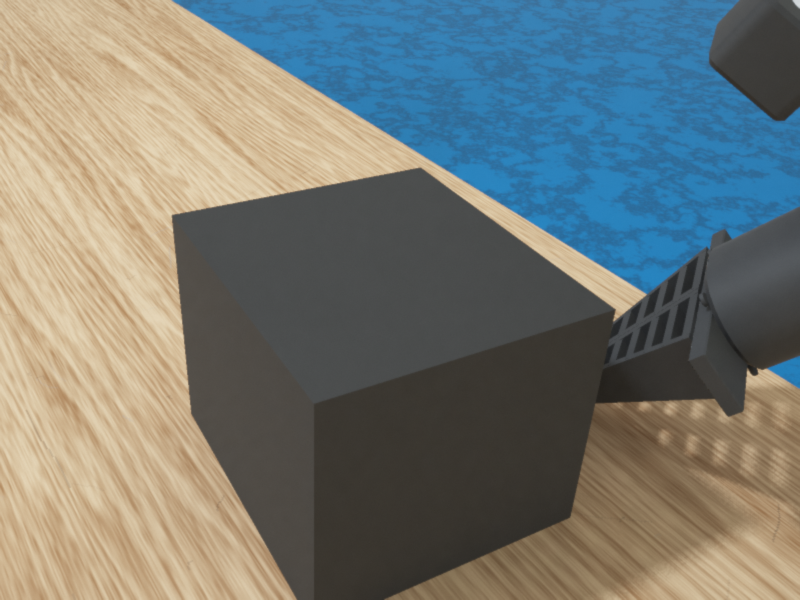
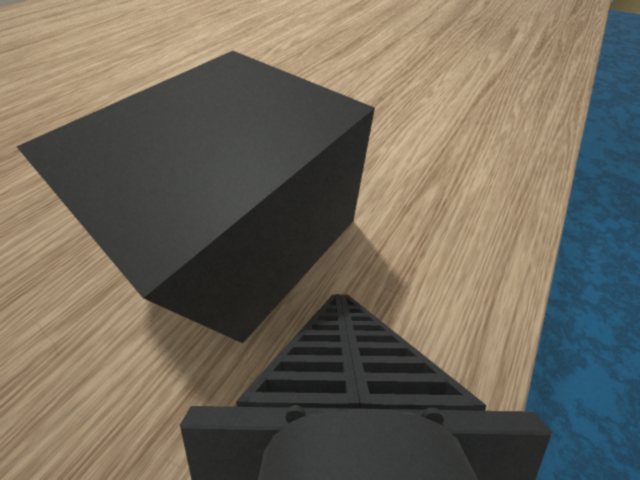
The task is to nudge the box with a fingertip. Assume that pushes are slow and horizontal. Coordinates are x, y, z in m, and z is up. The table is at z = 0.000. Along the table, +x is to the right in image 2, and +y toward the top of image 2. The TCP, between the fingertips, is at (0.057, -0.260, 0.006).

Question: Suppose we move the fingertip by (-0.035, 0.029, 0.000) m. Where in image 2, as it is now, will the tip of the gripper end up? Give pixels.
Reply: (287, 257)

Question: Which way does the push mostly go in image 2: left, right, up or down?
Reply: left

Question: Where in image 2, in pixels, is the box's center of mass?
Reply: (237, 195)

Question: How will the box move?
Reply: It slides along with almost no turn.

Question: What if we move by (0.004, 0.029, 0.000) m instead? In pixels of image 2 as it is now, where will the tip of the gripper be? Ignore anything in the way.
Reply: (343, 256)
